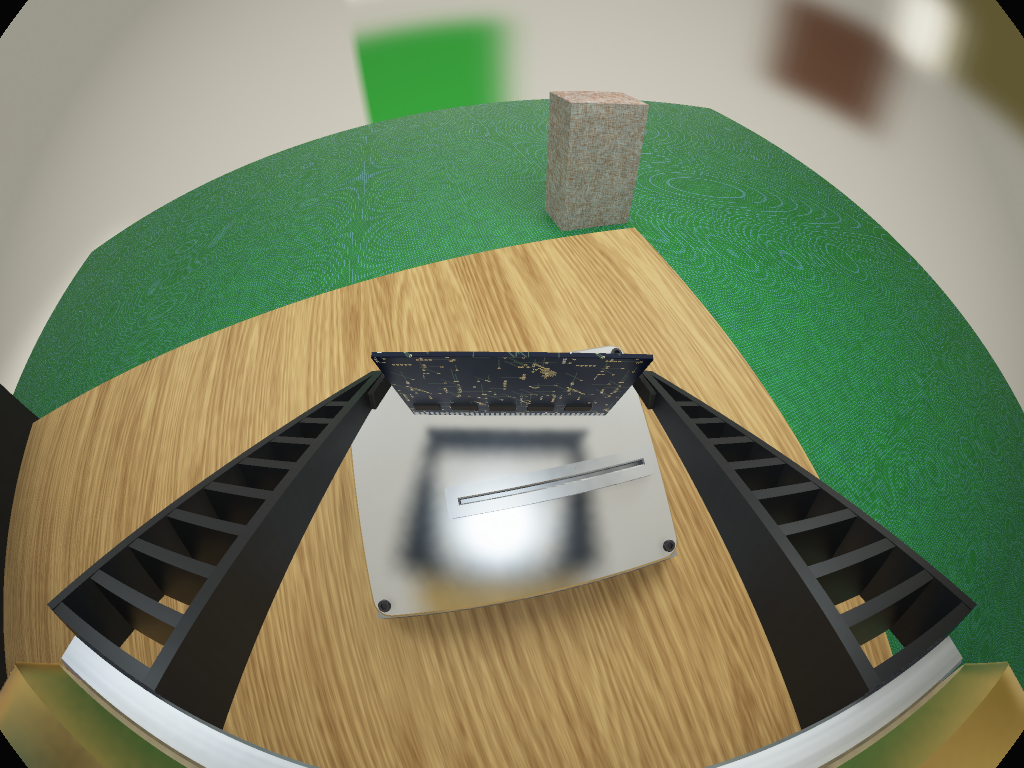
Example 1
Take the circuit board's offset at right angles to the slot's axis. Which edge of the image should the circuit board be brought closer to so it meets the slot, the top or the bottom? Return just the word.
bottom
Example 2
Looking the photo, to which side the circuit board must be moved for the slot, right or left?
Right
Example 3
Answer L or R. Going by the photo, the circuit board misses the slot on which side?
L
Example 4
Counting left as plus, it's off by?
18.6 mm
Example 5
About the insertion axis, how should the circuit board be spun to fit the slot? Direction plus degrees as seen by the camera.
CCW 11°
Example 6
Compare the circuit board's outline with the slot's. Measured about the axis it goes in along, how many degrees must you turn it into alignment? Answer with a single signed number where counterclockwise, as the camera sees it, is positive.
+11 degrees
